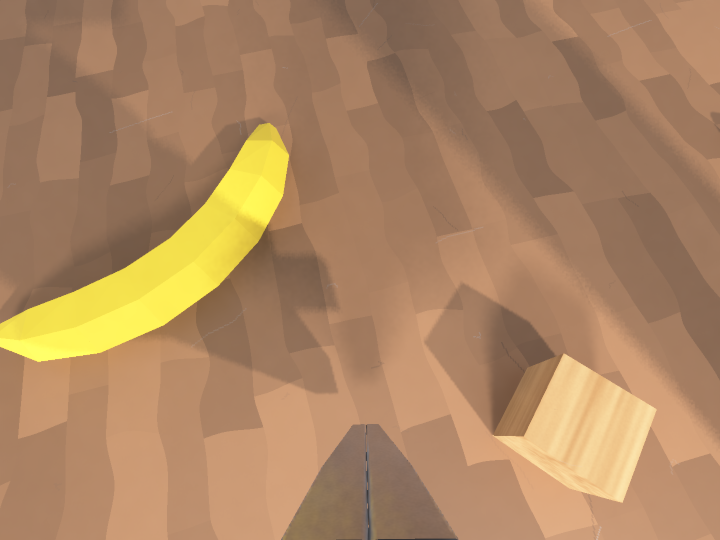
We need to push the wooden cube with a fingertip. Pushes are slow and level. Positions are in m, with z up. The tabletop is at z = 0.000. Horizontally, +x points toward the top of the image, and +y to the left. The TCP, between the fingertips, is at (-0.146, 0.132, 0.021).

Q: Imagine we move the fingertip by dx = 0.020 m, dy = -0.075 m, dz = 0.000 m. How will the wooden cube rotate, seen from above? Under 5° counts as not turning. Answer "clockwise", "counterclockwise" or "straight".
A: clockwise

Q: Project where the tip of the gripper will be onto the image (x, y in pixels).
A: (561, 380)

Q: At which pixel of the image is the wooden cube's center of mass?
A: (566, 423)

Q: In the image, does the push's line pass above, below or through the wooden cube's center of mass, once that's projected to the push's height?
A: Above it

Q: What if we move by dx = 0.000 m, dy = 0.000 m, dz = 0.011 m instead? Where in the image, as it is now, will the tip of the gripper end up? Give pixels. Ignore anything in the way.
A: (366, 437)

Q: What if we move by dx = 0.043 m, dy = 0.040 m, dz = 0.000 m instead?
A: (267, 322)

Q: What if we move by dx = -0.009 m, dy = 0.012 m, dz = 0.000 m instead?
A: (331, 463)
